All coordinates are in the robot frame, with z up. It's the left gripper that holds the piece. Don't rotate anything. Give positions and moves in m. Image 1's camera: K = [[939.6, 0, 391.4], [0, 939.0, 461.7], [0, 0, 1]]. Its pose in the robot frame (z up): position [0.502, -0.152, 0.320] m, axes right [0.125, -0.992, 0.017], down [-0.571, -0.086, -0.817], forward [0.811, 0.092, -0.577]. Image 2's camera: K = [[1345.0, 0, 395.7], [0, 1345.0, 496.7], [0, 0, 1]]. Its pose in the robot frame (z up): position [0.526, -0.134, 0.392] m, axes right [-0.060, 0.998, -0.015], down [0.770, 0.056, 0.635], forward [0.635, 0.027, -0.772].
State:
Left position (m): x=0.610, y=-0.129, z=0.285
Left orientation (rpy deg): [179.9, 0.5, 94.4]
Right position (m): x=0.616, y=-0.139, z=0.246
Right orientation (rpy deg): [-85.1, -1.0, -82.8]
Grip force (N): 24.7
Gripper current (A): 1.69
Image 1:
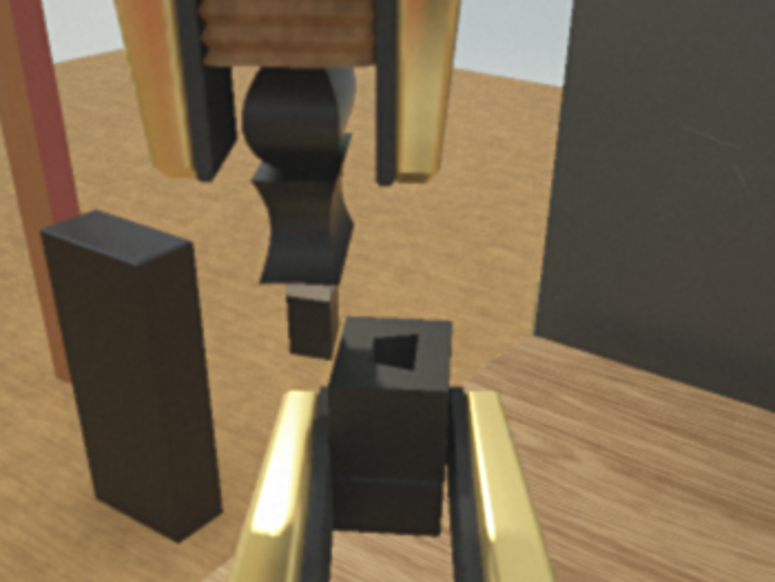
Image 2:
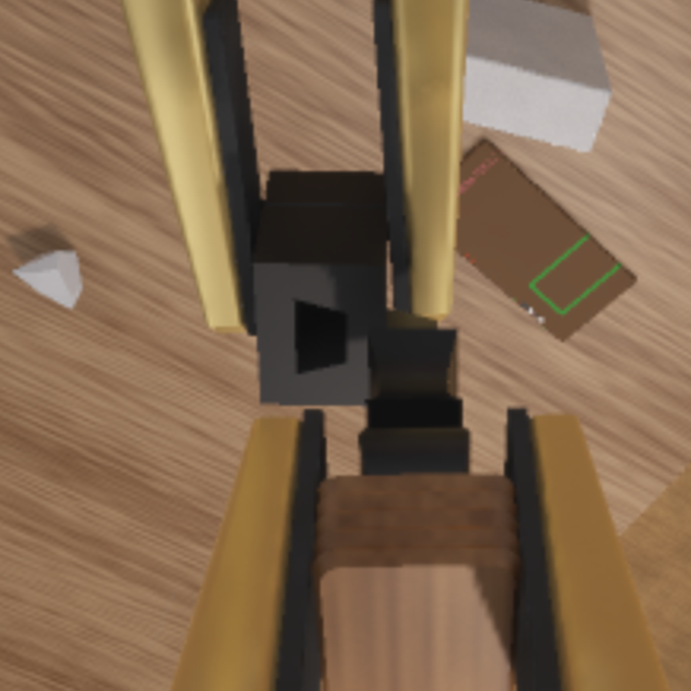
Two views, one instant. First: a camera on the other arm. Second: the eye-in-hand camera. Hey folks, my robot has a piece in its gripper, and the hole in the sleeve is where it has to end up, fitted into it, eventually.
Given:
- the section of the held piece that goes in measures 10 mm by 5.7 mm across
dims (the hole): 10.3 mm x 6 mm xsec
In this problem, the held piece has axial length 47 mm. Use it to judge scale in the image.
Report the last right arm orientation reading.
[-85.1, -1.0, -82.8]
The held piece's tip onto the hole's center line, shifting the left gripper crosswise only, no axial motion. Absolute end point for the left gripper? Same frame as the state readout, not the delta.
x=0.610, y=-0.140, z=0.285
